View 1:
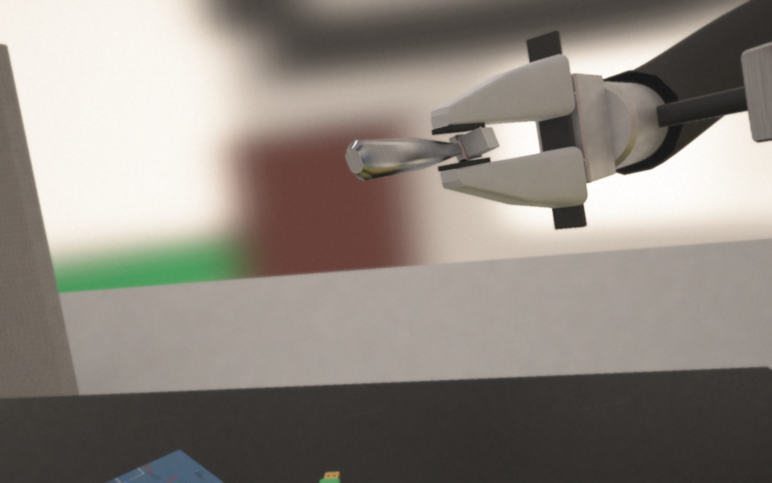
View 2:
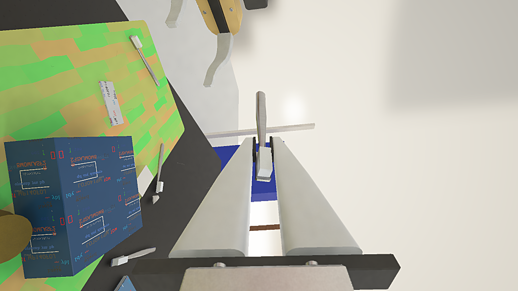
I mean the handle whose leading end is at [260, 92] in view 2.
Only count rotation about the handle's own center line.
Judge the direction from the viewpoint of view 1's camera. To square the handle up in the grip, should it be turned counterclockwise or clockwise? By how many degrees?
clockwise, 13 degrees
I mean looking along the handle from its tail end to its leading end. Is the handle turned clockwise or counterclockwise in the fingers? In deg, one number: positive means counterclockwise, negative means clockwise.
-13
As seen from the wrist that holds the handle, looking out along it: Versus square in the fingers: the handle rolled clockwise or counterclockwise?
clockwise
